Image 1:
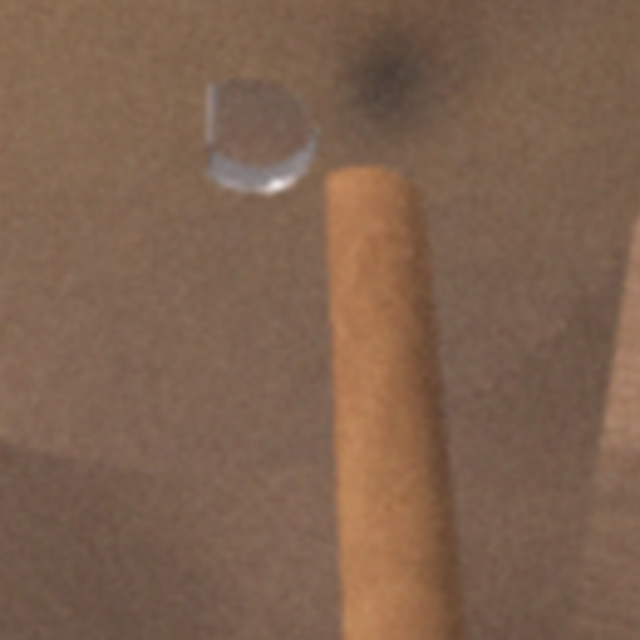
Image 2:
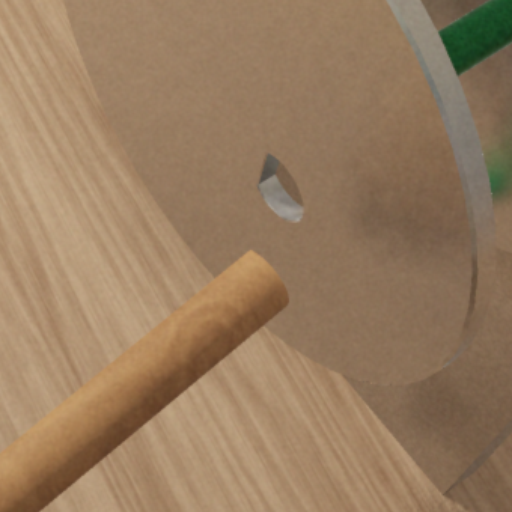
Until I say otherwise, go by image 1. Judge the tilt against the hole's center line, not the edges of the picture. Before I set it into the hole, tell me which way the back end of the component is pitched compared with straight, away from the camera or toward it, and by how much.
Away from the camera by 3°
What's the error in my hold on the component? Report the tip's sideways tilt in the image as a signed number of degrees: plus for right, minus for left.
-6°
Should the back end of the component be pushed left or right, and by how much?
Left, 6°
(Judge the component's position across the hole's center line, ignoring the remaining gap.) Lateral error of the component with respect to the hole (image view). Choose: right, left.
Right
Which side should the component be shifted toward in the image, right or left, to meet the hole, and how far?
Left, 9 mm
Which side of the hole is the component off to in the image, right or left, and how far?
Right, 9 mm
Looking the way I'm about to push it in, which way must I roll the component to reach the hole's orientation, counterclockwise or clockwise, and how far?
Clockwise, 4°.
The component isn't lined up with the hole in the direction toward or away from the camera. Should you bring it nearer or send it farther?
Farther
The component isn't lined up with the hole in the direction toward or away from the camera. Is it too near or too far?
Too near
